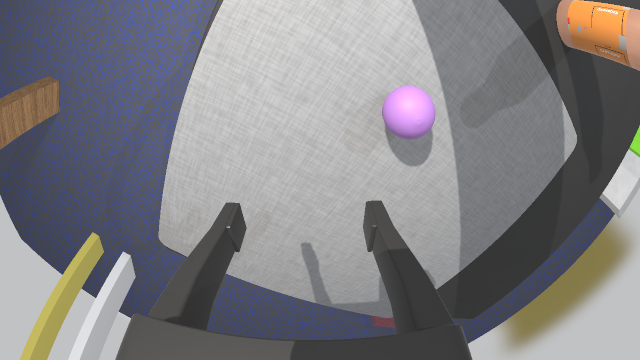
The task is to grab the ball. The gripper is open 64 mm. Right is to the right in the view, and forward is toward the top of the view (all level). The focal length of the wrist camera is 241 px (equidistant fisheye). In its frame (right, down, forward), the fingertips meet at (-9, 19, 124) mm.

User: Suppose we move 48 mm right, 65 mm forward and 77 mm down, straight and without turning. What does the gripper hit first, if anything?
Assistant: The ball

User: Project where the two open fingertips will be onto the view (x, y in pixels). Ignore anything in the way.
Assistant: (329, 67) and (417, 71)

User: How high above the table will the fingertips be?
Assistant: 3 mm

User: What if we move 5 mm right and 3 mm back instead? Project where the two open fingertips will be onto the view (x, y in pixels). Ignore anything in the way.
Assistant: (253, 220) and (372, 219)

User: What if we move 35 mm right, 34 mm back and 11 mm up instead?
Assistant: (310, 271) and (415, 265)

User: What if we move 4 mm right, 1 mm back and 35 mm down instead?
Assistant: (263, 182) and (362, 180)

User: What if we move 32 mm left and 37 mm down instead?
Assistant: (213, 179) and (305, 177)

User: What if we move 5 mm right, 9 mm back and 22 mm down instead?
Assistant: (261, 204) and (364, 202)

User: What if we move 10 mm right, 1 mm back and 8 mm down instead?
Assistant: (265, 209) and (380, 207)

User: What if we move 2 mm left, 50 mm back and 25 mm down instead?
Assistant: (261, 243) and (347, 242)
